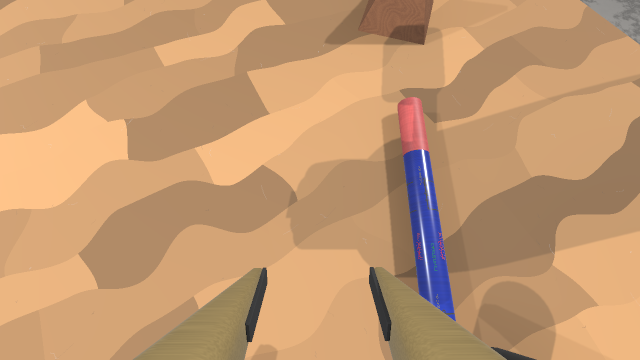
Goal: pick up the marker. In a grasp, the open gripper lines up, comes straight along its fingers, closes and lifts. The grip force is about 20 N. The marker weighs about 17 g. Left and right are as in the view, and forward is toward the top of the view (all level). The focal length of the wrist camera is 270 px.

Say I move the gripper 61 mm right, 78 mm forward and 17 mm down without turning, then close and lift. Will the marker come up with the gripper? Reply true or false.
false

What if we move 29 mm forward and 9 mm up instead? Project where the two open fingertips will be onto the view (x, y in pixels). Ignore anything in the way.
(268, 197) and (368, 197)

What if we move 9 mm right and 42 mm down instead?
(297, 279) and (371, 279)

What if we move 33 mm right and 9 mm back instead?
(352, 299) and (457, 299)
